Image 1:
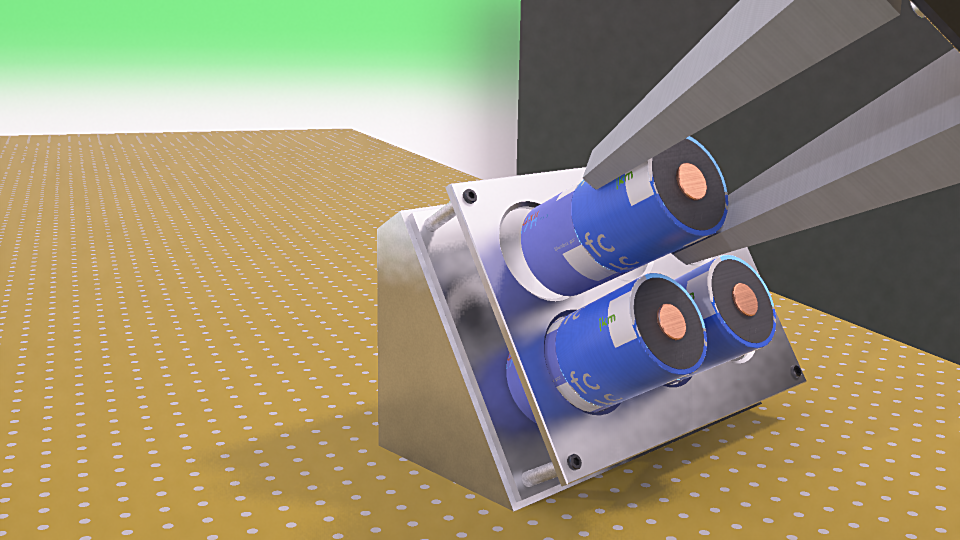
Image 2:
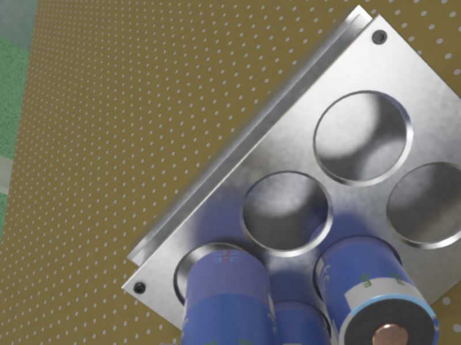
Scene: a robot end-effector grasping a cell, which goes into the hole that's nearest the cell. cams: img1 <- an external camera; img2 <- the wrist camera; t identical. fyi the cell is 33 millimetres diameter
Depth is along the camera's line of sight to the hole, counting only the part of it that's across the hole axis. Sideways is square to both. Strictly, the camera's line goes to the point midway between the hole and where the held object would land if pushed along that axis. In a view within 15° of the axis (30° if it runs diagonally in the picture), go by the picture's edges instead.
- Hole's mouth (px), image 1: (542, 250)
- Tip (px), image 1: (559, 249)
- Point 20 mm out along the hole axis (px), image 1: (581, 226)
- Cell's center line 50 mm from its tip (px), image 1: (663, 196)
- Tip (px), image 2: (228, 283)
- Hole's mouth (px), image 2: (218, 282)
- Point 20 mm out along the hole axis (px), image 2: (217, 312)
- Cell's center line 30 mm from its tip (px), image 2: (229, 338)
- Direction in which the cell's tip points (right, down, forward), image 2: [-0.02, -0.40, 0.92]
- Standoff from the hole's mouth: 3.5 mm
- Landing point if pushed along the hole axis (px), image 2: (228, 278)
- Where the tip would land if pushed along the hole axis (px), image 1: (552, 254)

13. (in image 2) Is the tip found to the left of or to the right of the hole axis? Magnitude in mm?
Right, 4.1 mm

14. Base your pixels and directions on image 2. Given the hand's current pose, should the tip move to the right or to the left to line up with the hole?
Left

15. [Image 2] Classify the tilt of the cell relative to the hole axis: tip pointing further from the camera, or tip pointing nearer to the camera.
Nearer

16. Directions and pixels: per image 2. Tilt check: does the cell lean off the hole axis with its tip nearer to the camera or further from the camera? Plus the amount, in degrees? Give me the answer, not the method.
Nearer, 4.6 degrees

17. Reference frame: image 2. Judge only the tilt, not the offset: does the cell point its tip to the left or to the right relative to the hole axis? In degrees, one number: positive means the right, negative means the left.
-0.7

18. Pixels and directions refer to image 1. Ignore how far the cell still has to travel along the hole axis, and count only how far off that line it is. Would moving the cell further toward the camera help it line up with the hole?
Yes

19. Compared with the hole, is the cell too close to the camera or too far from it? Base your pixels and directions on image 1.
Too far
